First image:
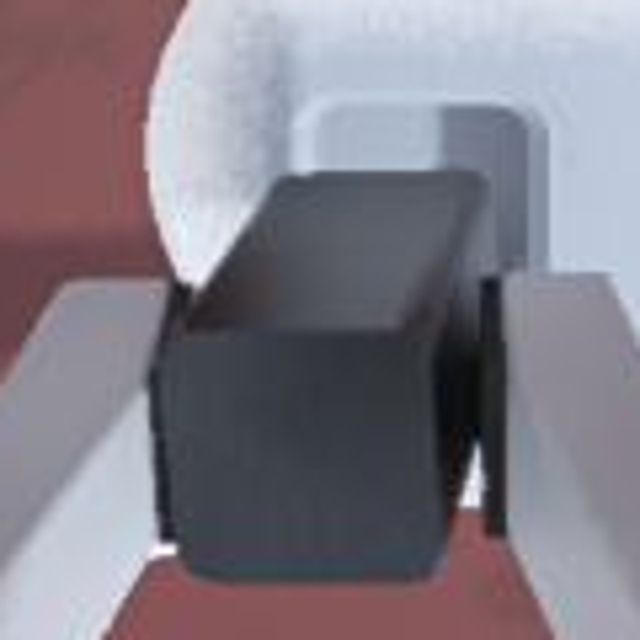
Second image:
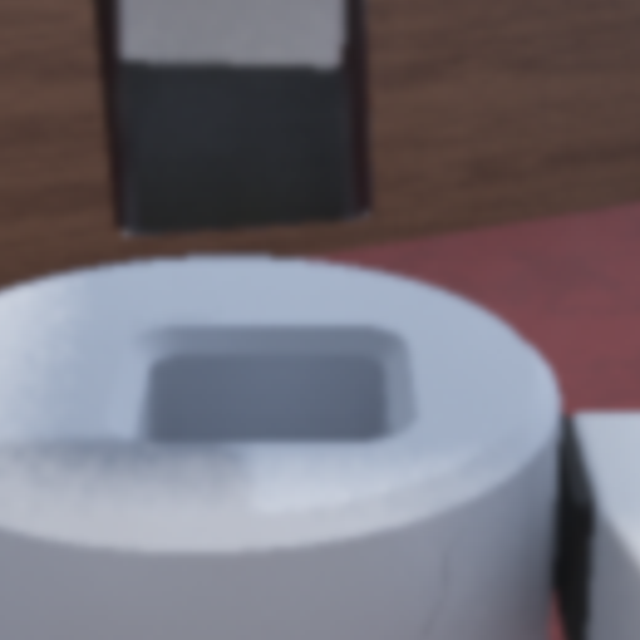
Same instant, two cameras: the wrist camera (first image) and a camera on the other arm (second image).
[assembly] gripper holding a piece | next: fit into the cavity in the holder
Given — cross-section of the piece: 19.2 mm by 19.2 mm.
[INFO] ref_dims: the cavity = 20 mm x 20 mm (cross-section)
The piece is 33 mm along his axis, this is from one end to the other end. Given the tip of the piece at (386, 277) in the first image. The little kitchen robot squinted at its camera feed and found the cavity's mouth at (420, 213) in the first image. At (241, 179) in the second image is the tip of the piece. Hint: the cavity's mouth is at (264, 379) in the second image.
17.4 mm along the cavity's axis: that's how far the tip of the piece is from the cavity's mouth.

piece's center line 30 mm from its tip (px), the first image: (309, 439)
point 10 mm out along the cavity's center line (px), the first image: (412, 258)
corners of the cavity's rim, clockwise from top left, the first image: (309, 111), (528, 112), (528, 312), (315, 310)
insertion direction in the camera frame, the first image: [0.02, -0.30, 0.95]
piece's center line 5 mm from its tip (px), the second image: (237, 118)
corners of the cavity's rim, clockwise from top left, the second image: (150, 333), (384, 332), (393, 431), (129, 432)
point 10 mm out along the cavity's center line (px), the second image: (263, 262)
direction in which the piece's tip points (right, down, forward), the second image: [0.04, 0.92, 0.40]
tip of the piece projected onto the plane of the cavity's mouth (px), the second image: (243, 387)
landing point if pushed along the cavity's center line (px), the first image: (401, 197)

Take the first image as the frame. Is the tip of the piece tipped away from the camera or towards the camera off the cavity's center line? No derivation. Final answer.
away

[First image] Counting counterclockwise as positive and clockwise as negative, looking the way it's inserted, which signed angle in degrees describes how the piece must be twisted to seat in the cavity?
-4°

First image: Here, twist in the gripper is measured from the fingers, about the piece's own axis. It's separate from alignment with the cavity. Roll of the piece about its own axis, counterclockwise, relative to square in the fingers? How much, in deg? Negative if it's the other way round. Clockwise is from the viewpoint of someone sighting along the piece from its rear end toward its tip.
4

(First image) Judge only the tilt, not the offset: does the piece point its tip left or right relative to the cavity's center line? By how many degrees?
right, 6°

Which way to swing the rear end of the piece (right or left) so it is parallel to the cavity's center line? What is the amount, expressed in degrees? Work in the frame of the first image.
right, 6°

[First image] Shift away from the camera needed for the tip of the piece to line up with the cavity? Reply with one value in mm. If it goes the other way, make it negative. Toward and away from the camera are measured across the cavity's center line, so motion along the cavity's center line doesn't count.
1.3

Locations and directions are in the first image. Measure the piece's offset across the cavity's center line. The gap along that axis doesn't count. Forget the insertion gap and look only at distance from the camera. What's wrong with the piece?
Too close to the camera.

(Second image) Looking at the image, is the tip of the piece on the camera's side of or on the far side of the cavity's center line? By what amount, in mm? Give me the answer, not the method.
camera's side, 1.6 mm

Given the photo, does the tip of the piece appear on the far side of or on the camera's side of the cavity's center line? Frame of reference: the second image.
camera's side
